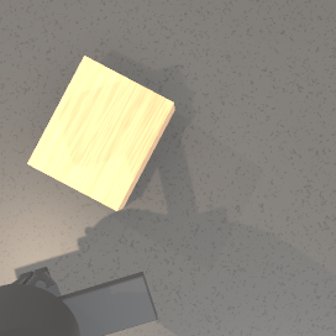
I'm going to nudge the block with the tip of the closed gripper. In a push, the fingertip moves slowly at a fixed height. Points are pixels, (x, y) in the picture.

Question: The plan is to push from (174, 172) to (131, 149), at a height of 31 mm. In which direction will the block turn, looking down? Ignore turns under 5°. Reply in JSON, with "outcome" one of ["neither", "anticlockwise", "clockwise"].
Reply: {"outcome": "neither"}

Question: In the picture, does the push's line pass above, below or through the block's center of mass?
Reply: Through it
